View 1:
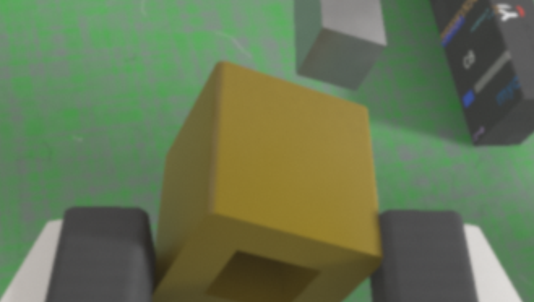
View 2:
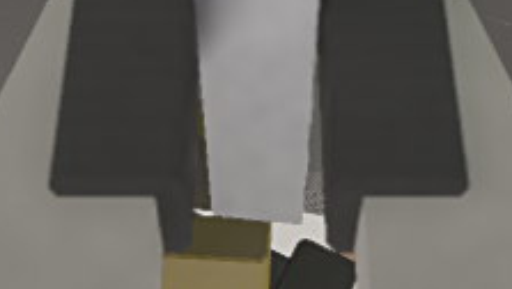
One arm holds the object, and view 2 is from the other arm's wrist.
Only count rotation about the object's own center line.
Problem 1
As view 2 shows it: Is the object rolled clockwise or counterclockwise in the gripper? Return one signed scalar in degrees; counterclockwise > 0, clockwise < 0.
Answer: 24

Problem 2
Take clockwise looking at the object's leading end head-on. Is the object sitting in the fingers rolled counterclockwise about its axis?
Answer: yes

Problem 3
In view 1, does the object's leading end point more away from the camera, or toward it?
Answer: away
